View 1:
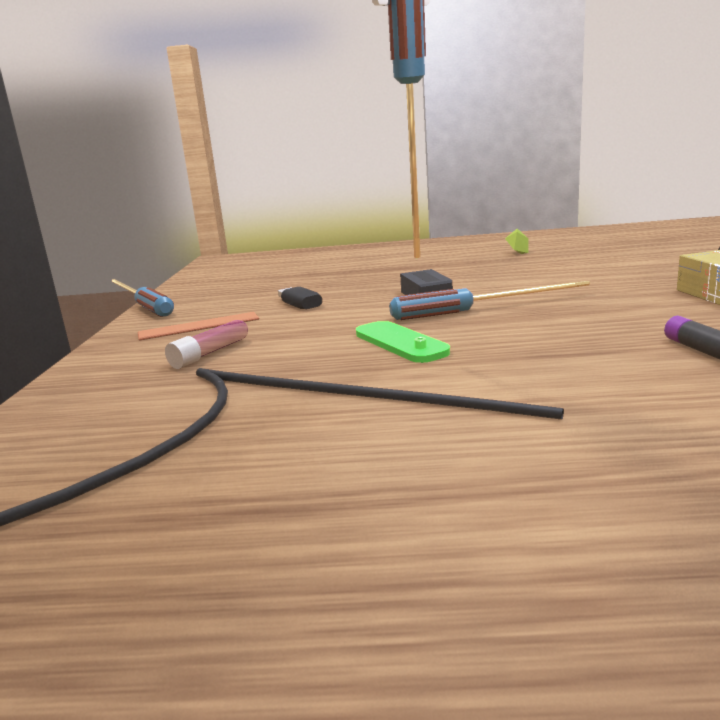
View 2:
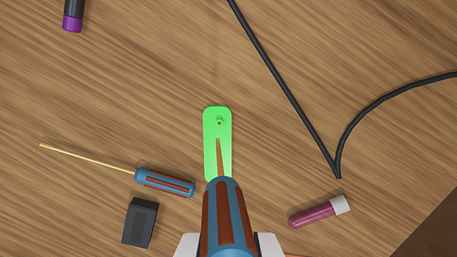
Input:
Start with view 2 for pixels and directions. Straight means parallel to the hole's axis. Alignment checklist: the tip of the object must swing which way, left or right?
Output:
right

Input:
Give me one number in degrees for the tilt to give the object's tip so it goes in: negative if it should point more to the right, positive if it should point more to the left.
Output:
-3°

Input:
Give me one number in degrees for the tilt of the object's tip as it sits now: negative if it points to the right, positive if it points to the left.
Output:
+3°

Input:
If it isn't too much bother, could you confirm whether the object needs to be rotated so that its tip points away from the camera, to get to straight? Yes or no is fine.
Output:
No

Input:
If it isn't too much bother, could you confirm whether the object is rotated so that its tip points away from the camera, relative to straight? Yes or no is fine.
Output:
Yes

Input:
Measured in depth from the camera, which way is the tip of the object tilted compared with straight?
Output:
Away from the camera
